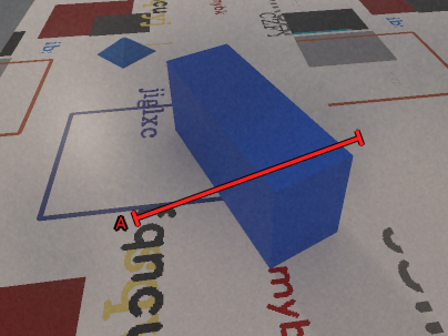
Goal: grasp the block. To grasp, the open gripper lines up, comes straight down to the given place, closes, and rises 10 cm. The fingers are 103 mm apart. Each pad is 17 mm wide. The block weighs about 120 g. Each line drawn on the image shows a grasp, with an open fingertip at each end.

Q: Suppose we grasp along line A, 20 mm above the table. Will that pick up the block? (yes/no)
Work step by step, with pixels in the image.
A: Open fingertips: (135, 218) and (359, 137)
Way in: clear.
The fingers overlap it by 24 mm from their tips.
Width at the pads: 33 mm
Once gripped, the pads press on it head-on.
Weight: about 120 g
Center of mass: (245, 140), 19 mm horizontally from the middle of where it's gripped
The pads can hold that.
Answer: yes
